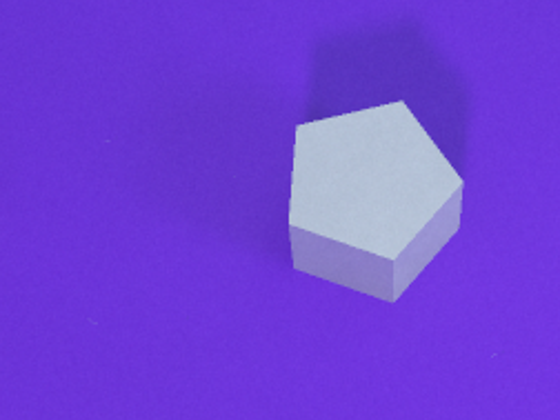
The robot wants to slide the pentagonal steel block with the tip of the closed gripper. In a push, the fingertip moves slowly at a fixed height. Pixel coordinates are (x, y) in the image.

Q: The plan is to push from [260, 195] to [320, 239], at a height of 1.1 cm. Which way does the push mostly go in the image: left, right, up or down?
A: right

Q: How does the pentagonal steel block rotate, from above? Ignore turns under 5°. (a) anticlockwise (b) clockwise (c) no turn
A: a
